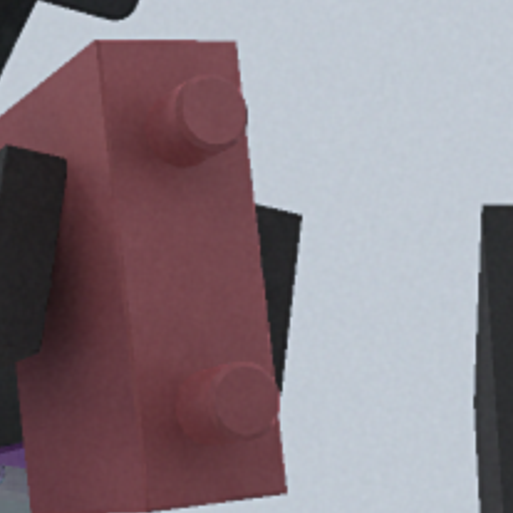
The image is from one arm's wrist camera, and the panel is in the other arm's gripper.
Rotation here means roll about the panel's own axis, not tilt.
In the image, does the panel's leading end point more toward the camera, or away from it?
Toward

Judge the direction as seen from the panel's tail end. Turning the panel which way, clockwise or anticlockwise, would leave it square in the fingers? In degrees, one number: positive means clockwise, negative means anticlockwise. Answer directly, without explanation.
-15.0

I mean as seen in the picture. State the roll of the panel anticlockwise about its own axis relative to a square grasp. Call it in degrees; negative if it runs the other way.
15.0
